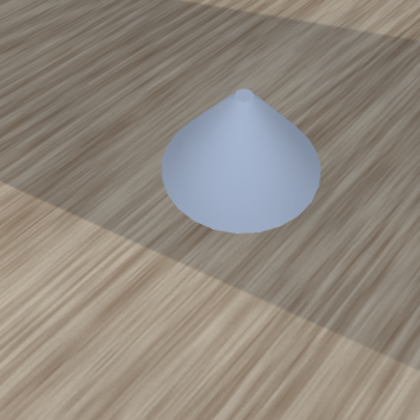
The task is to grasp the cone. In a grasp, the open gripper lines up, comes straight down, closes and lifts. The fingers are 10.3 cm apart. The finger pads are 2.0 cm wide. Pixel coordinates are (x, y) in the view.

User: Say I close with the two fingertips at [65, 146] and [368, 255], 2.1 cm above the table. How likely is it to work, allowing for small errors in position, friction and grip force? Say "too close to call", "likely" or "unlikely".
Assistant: unlikely
